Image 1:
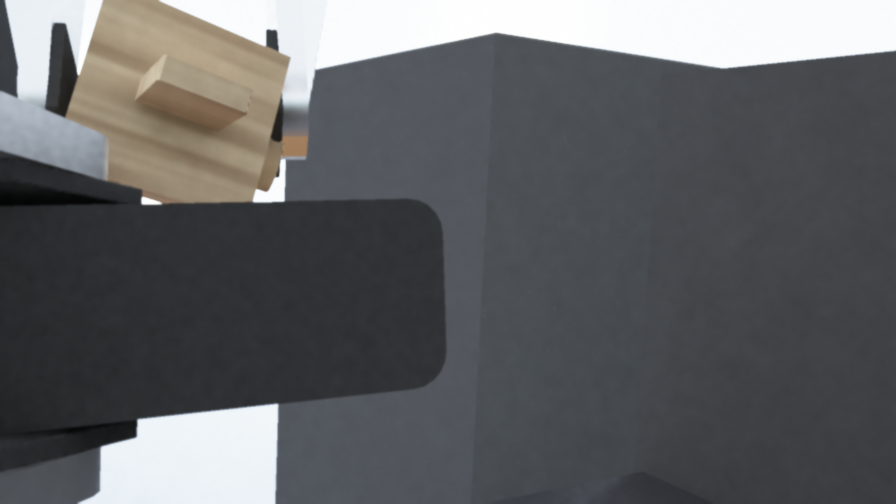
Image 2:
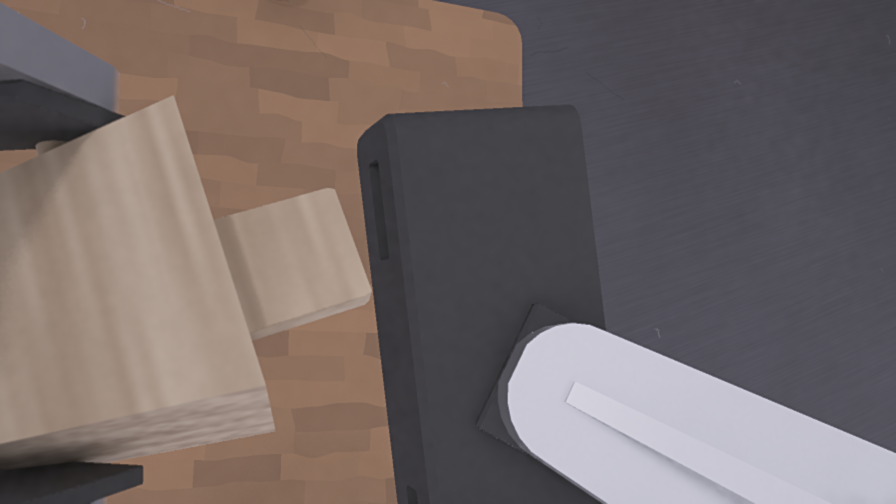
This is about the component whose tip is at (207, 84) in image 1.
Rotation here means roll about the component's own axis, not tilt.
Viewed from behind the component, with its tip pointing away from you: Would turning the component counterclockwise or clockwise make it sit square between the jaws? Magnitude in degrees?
17 degrees clockwise
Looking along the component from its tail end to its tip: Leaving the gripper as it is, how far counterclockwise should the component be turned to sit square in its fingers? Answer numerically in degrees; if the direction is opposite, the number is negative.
-17
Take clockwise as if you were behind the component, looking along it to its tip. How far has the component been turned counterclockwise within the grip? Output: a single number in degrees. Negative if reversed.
17
